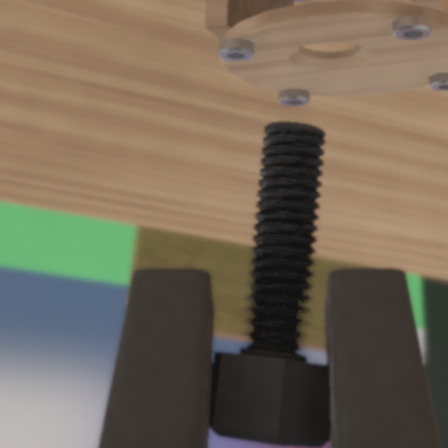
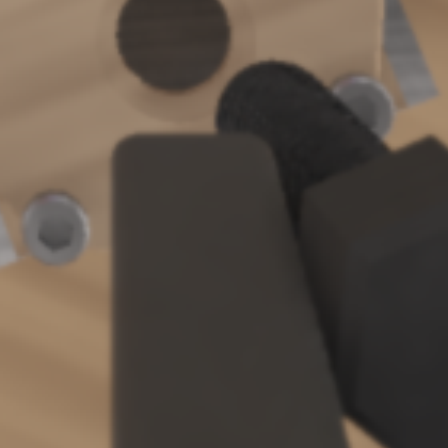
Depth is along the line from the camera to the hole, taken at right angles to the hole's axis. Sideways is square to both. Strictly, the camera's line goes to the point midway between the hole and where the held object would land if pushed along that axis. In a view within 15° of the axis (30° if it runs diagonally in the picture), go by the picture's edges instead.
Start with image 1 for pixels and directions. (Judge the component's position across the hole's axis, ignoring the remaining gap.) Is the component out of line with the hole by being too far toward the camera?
Yes

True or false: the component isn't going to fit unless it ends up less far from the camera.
False

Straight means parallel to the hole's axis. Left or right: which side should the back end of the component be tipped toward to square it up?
Right

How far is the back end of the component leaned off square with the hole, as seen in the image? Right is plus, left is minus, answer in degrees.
-6°

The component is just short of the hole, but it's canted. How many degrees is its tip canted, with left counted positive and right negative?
-6°

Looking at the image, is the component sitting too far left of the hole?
Yes

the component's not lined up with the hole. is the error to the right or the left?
to the left
